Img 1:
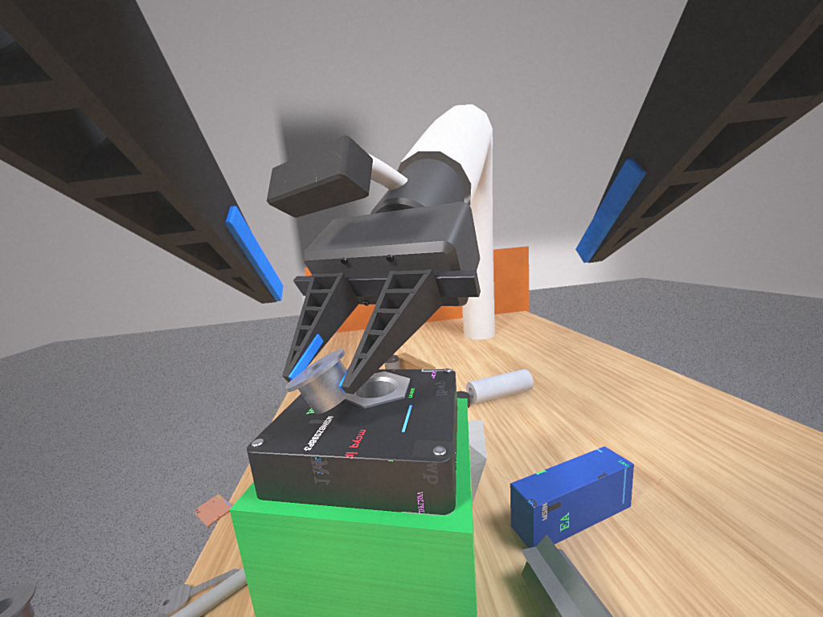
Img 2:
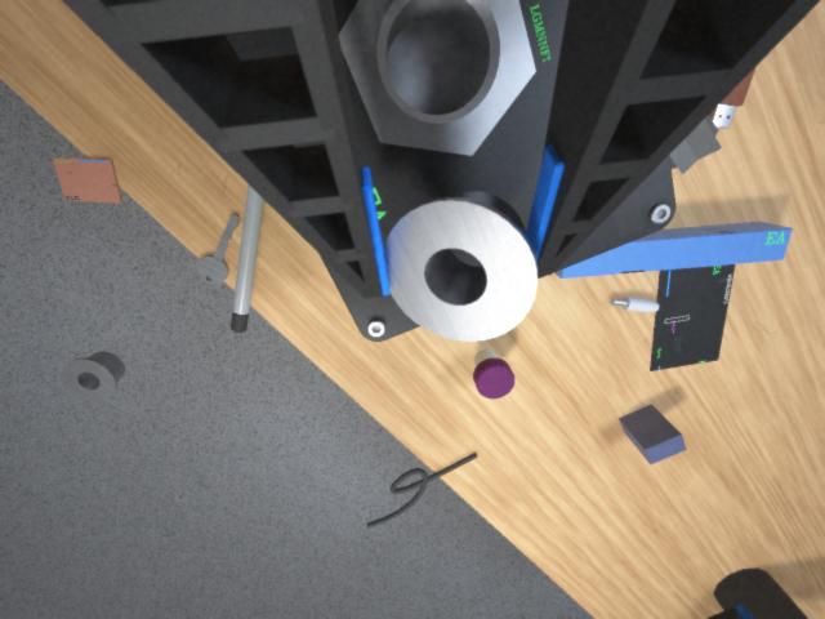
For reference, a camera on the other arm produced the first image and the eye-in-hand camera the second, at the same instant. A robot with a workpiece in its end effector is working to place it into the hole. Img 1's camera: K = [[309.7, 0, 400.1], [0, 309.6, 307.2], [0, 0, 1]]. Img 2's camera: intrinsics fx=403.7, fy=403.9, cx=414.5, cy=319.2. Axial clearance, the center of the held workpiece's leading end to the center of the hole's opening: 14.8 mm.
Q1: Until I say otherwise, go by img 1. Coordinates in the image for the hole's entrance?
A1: [375, 386]
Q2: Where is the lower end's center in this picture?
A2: [335, 397]
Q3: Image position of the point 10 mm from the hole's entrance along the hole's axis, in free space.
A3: [373, 372]
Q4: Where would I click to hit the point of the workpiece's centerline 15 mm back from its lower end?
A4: [319, 373]
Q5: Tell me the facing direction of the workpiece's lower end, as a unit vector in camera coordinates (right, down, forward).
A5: [0.52, 0.84, 0.13]
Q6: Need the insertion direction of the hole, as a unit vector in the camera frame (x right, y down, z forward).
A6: [0.09, 0.97, 0.20]
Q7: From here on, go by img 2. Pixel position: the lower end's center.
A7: [475, 241]
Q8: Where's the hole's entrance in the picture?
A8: [439, 54]
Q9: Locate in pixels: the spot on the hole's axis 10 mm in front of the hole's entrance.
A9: [444, 45]
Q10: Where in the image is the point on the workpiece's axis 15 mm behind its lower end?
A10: [460, 269]
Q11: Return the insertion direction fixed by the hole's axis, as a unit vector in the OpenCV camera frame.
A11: [-0.06, -0.40, 0.91]
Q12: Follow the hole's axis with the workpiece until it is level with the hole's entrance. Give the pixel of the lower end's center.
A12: [465, 229]
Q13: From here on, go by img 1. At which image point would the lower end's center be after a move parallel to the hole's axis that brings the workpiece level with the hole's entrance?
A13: [339, 423]
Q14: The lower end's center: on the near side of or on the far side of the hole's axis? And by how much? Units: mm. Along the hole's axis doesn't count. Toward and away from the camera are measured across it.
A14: Near side, 35.6 mm
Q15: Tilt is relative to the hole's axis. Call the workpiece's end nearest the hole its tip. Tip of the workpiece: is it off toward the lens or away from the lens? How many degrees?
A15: Toward the lens, 8°
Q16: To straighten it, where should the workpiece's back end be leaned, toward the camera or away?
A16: It should be leaned toward the camera.
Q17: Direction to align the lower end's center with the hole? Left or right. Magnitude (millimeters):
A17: Right, 23.0 mm
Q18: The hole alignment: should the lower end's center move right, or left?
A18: Right
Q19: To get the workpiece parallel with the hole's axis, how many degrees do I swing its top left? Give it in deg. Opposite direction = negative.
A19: -25
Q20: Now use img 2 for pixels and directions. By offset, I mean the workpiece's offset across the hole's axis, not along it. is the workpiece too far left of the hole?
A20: no
